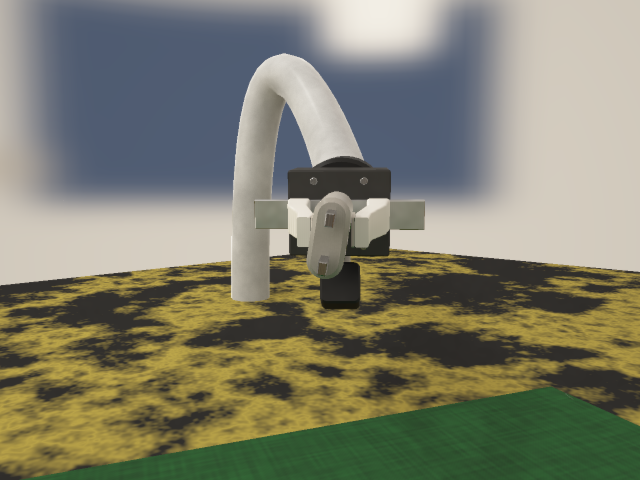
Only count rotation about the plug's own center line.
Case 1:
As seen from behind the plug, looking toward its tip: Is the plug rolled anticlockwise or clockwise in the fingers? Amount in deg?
8.9 degrees anticlockwise
